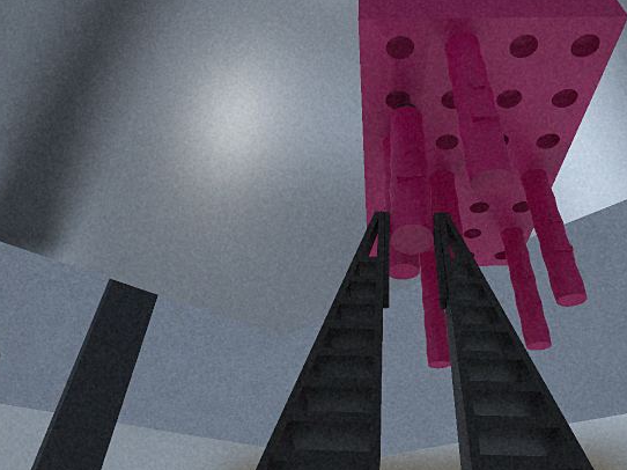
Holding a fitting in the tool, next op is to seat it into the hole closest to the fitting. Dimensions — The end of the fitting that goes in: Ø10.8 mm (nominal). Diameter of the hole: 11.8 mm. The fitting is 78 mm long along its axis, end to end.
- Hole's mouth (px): [398, 100]
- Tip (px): [406, 112]
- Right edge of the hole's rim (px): [410, 99]
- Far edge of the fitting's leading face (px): [406, 122]
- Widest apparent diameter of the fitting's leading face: 23 px
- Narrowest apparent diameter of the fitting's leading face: 19 px
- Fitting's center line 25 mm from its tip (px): [407, 144]
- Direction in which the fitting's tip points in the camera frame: [0.03, -0.56, 0.83]
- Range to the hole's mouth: 21.5 cm
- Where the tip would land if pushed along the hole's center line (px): [405, 100]

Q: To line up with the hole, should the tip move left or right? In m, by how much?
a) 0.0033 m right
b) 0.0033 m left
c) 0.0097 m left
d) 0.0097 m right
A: b

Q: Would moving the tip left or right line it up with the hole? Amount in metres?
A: 0.0033 m left

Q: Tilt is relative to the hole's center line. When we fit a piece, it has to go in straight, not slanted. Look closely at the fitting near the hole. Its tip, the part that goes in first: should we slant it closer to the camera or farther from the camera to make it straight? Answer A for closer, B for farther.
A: A

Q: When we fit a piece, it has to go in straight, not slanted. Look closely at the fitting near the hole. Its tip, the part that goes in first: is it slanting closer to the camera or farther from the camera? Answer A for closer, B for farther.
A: B
